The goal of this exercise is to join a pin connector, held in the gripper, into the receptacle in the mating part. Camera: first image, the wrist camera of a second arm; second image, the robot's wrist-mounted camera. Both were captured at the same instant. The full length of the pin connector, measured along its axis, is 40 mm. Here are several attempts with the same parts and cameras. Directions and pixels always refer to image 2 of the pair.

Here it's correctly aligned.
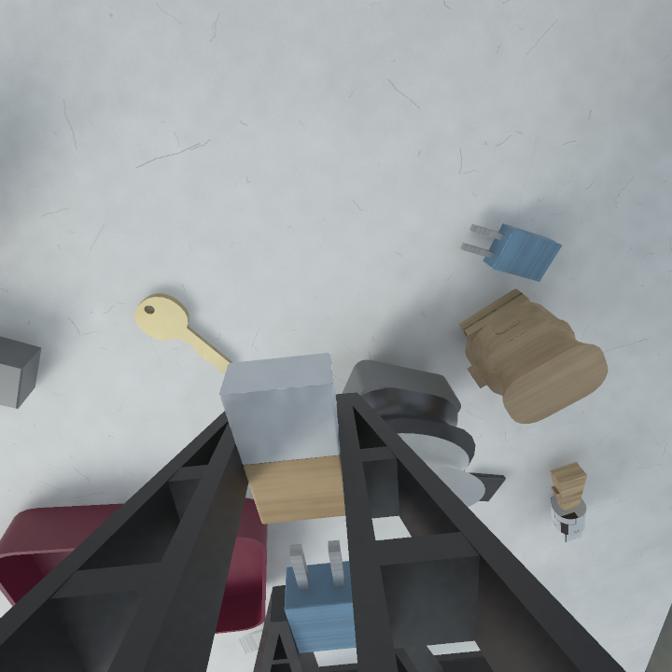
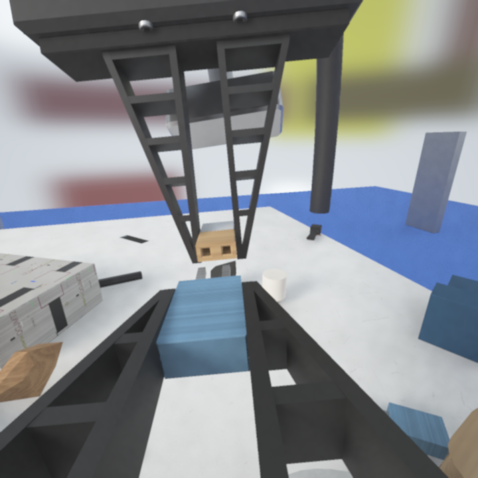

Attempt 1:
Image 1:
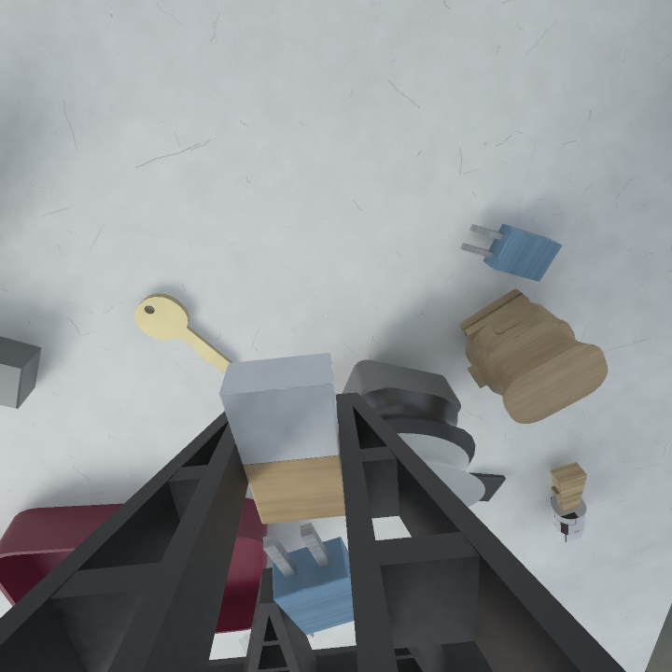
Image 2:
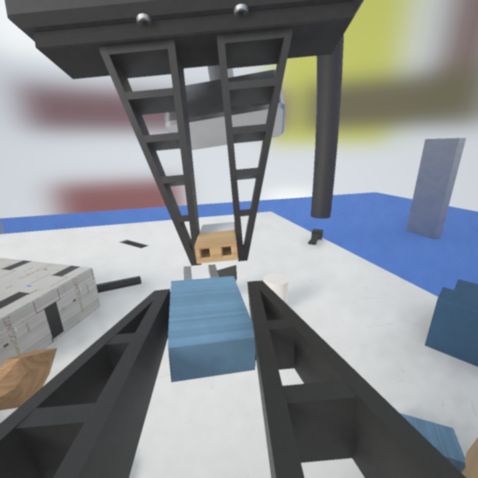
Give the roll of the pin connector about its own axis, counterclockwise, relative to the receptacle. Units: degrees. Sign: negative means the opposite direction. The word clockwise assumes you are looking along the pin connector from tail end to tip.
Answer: -5.9

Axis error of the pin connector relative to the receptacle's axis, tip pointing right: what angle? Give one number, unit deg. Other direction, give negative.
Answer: -10.2

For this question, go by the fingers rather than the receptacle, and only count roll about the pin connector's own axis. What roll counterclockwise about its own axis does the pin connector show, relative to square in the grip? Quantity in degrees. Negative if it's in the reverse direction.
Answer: -6.2

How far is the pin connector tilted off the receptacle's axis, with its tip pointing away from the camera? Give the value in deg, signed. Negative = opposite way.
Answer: -0.9

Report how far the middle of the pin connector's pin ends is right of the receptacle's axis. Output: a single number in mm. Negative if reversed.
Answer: -4.6
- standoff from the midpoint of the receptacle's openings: 11.7 mm

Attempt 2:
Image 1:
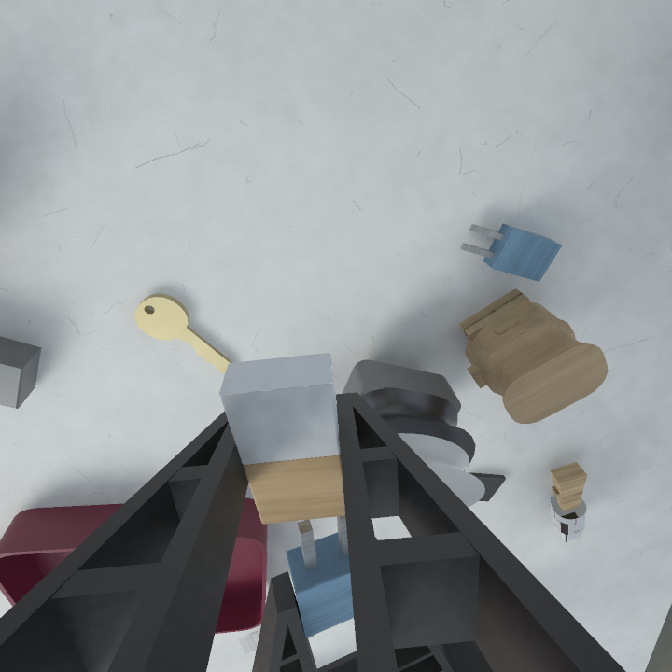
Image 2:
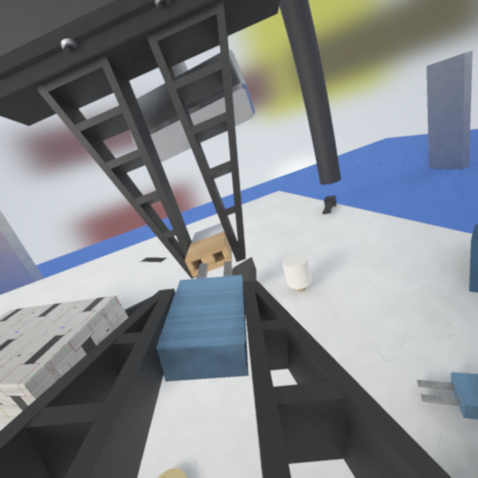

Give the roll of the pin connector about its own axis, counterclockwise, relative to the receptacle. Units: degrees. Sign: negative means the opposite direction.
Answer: -15.9

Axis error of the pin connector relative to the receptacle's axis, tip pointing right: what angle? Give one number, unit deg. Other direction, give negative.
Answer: 1.0

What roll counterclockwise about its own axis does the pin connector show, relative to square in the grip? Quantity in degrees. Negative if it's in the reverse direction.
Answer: 0.0

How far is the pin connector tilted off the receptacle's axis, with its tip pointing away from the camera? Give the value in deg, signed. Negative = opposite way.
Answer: -3.5

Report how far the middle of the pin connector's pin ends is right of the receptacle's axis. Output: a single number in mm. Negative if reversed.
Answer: 2.7
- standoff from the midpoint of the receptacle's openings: 6.2 mm

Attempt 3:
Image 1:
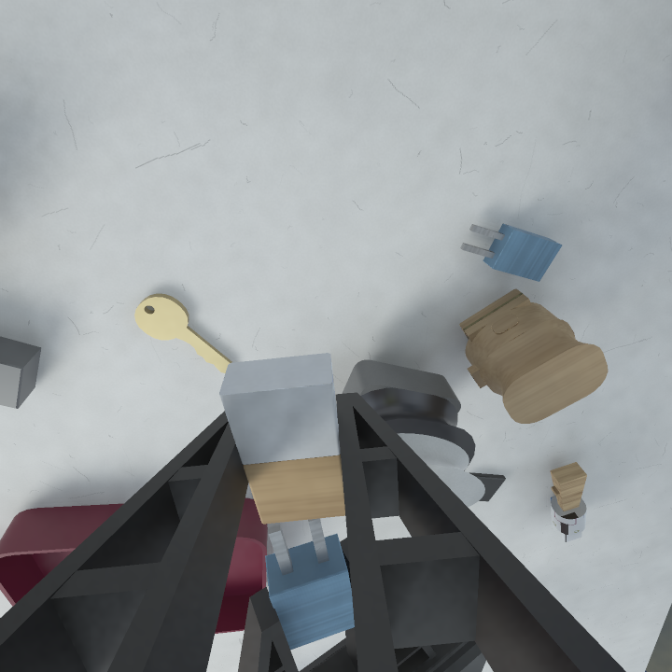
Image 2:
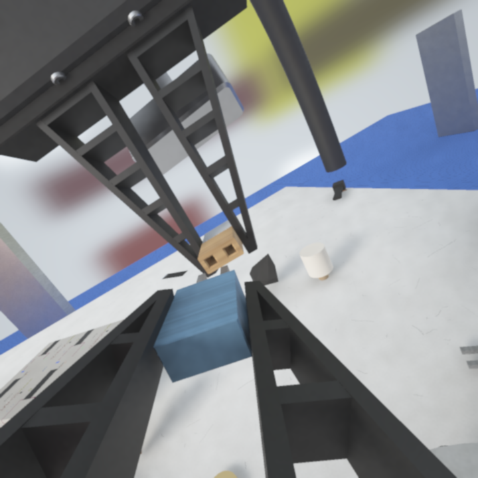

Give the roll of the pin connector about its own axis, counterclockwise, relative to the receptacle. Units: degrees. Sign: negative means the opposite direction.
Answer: -11.5

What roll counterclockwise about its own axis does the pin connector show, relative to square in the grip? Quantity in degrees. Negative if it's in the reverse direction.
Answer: 14.9

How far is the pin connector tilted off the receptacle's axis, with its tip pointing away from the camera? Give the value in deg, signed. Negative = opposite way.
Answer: 3.0

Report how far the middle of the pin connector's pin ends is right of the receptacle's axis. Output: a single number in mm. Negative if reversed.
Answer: -1.7
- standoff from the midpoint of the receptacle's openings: 8.1 mm

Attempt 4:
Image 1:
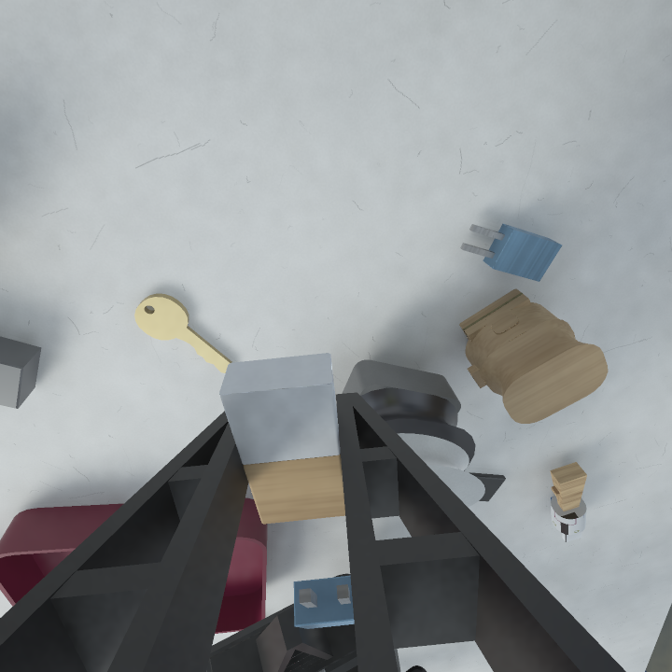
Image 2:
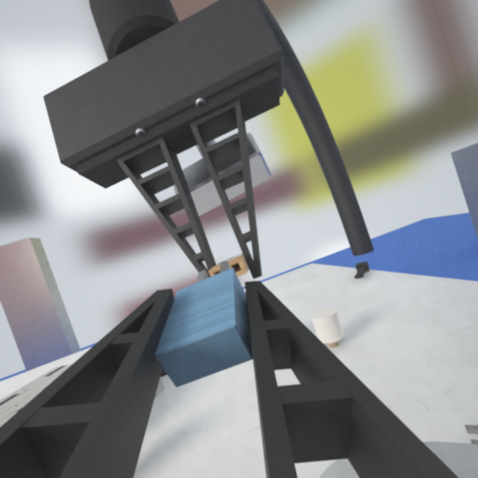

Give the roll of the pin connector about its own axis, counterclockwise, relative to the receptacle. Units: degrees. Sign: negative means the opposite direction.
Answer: -0.3

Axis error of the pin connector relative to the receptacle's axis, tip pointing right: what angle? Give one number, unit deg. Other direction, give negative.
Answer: -7.2

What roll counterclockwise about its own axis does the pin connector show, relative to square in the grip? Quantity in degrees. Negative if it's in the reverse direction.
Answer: 18.5

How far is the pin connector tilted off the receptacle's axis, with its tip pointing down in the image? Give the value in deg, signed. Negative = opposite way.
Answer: -17.2

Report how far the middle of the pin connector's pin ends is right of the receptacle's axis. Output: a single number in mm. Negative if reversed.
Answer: -1.1
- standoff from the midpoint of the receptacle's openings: 25.3 mm

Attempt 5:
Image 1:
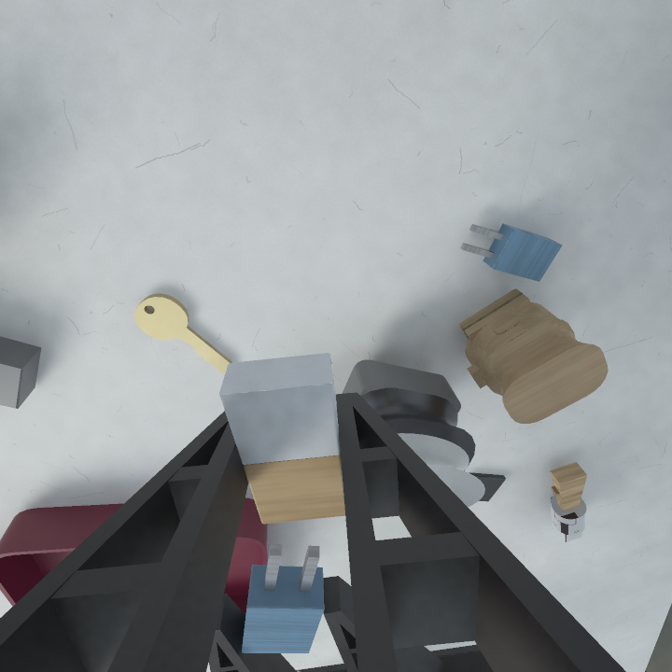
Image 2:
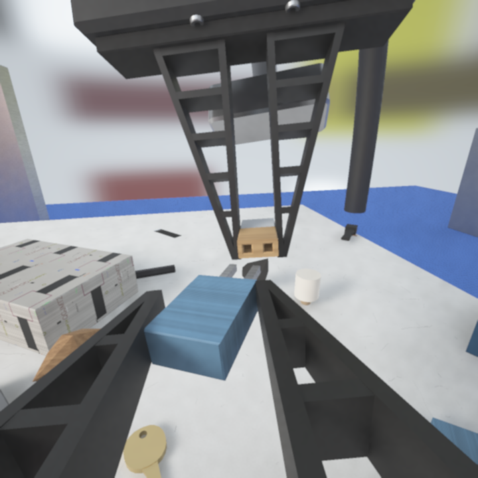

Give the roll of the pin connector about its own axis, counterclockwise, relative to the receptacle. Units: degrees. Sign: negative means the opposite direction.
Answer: 0.0

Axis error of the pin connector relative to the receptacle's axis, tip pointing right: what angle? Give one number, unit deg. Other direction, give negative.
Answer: 15.0

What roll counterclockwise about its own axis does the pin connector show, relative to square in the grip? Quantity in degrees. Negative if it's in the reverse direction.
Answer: 0.0

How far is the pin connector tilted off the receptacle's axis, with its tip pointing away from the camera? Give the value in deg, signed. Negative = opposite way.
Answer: -2.1

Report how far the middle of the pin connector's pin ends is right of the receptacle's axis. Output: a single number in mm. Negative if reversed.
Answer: -4.1
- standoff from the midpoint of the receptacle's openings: 16.5 mm
